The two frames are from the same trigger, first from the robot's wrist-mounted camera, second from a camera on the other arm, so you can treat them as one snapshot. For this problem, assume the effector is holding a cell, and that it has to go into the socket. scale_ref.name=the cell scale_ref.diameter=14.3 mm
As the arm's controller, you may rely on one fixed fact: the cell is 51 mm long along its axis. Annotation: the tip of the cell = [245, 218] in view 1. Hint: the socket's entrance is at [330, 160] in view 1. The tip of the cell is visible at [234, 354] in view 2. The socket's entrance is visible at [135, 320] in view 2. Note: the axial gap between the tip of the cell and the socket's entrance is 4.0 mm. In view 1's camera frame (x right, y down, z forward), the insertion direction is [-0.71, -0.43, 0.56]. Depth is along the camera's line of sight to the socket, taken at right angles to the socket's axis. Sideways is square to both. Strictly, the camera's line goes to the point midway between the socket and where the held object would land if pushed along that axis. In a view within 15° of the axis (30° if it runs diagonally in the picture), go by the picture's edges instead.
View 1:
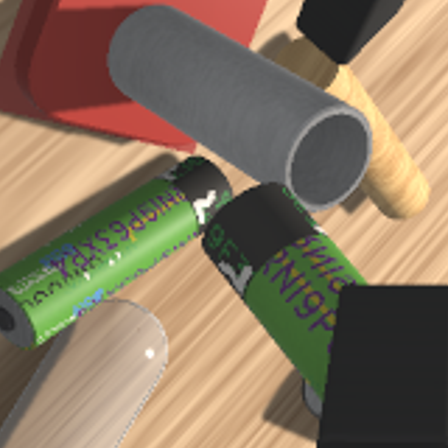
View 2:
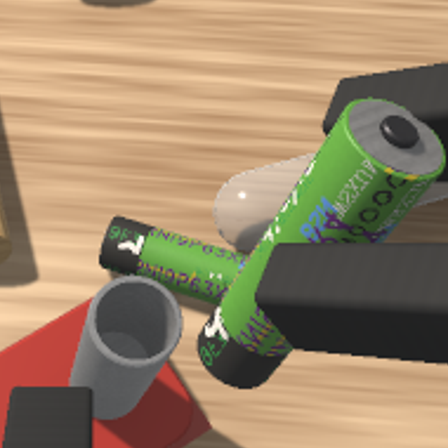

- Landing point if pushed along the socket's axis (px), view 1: [228, 206]
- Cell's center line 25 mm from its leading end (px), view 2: [301, 263]
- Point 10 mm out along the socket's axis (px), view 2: [144, 301]
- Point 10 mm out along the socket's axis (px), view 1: [374, 187]
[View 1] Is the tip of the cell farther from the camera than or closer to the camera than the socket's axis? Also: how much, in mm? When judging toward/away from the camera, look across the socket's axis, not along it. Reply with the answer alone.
12 mm closer
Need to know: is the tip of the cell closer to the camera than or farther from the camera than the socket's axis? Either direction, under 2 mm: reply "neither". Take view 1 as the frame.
Closer
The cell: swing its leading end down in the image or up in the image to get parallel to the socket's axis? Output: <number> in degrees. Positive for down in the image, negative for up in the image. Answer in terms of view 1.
+15
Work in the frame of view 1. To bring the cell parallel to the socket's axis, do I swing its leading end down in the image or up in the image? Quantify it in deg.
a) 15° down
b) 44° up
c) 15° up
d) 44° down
a
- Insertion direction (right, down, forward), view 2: [-0.12, 0.24, 0.96]
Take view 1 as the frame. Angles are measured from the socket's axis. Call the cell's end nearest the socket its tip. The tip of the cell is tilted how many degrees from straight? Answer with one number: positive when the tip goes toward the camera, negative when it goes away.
+14°
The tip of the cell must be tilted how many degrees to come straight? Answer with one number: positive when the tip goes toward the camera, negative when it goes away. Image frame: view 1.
-14°
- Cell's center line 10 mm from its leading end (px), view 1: [287, 270]
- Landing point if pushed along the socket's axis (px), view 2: [228, 360]
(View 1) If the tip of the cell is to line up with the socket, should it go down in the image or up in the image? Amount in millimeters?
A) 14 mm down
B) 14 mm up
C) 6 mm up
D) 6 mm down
B
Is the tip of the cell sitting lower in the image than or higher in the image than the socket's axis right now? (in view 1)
Lower
